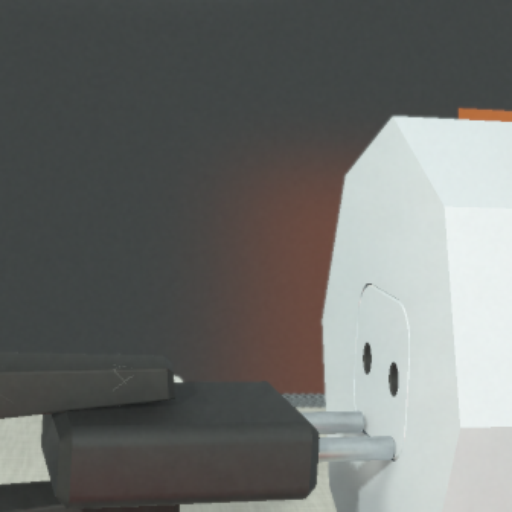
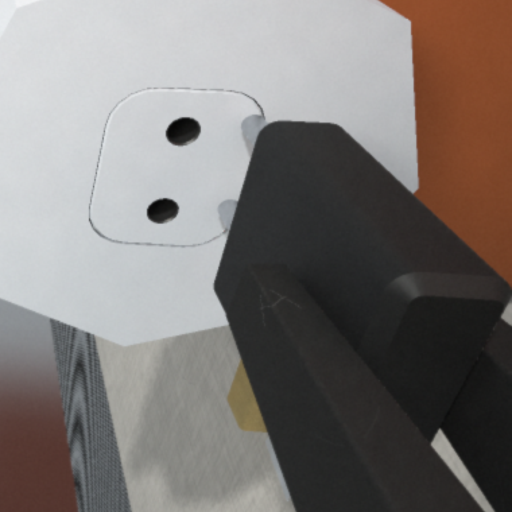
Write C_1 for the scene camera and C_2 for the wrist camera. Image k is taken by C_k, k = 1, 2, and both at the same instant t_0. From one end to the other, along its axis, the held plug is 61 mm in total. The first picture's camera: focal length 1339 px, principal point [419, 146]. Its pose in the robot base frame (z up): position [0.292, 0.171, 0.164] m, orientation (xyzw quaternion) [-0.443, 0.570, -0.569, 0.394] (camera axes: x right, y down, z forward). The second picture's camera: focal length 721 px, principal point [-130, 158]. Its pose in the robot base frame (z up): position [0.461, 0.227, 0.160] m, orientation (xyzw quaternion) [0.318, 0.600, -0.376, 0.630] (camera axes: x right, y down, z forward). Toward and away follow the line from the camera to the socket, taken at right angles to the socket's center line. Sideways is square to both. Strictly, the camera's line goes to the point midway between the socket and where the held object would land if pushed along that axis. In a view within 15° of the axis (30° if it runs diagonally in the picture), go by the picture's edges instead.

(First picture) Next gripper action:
Swing the held plug's back end 3° away from the viewer, pivoting on its leading end. Shift the held plug 12 mm toward the top of the picture. Then slide it straight in.
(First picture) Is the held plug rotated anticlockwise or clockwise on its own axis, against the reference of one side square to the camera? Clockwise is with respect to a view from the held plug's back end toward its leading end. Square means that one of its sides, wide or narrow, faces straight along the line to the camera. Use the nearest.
clockwise
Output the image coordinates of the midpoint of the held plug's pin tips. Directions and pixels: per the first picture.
[376, 434]
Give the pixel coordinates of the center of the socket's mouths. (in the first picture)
[380, 368]
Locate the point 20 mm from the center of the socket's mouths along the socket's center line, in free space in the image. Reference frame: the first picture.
[278, 369]
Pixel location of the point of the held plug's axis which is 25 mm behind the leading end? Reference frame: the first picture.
[249, 437]
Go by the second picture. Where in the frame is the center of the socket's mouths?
[172, 172]
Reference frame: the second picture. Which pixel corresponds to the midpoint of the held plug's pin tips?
[239, 166]
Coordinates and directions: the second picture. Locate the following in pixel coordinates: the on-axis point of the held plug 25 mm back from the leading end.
[290, 238]
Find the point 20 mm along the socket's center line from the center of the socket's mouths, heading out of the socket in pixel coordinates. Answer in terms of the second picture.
[202, 232]
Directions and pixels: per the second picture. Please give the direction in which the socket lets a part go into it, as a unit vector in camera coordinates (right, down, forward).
[0.09, -0.51, 0.85]
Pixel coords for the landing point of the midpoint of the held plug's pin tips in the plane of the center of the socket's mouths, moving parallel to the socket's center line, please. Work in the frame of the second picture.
[238, 165]
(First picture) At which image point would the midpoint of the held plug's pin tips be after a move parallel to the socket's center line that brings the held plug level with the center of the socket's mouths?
[380, 434]
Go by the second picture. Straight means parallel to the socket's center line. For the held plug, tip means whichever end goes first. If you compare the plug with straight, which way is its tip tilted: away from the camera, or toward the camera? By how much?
Away from the camera, 3 degrees
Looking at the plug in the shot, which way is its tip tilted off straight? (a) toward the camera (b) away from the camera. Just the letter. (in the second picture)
b
